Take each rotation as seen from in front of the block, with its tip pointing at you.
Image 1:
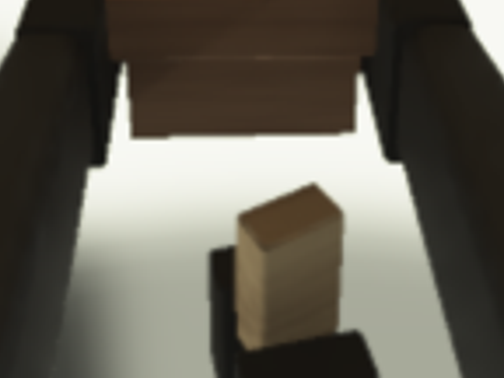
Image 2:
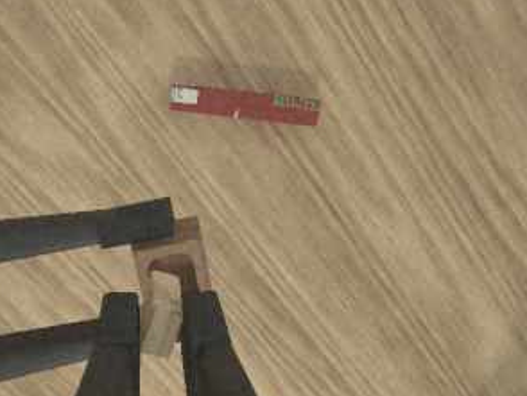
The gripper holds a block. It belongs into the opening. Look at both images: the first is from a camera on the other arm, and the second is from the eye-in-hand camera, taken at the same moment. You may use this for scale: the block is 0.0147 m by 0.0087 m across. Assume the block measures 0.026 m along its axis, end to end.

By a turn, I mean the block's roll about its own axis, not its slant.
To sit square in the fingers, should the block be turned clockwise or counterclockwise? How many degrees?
clockwise, 17°
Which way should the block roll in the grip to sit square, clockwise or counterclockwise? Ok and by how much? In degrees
clockwise, 17°
